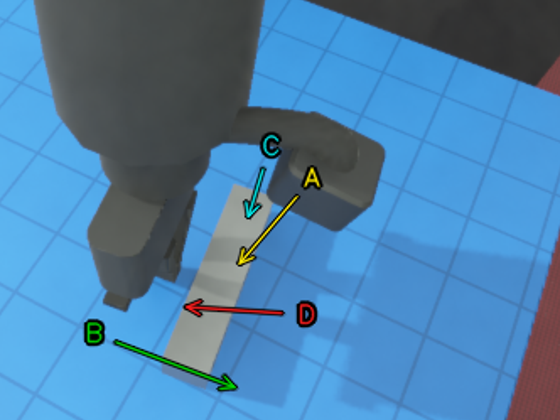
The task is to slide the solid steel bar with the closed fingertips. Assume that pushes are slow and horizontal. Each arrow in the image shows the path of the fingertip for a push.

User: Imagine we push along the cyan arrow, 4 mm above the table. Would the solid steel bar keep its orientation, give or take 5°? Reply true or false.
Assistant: true
